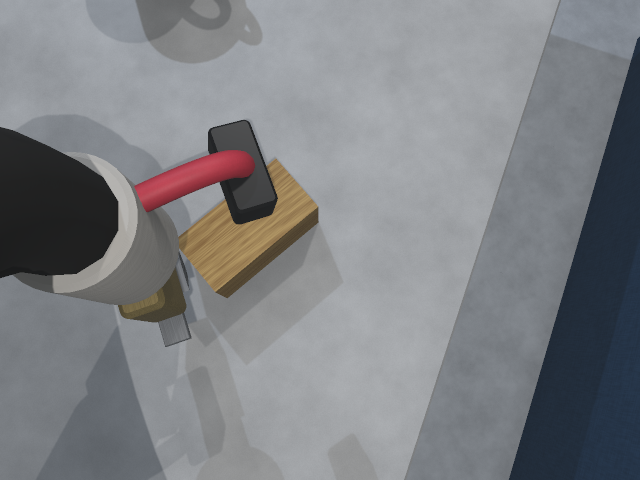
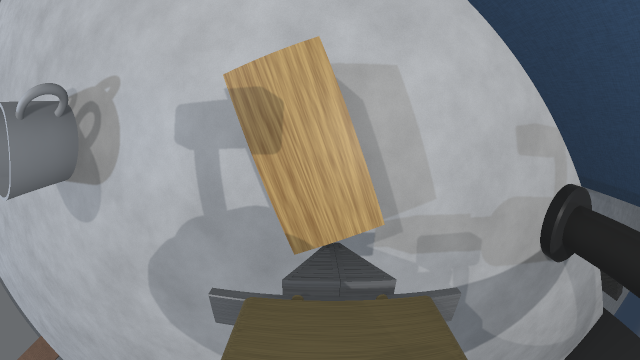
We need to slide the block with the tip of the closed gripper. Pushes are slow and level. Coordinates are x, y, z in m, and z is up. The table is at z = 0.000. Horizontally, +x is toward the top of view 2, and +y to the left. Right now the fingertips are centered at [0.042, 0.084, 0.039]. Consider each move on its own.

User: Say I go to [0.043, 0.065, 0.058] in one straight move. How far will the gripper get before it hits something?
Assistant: All the way

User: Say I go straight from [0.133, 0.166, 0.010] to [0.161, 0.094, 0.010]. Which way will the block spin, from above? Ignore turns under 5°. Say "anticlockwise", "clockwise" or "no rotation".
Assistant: clockwise

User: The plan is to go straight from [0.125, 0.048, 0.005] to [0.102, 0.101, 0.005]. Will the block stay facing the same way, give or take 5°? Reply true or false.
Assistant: false

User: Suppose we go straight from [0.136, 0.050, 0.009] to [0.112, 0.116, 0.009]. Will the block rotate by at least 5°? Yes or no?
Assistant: Yes
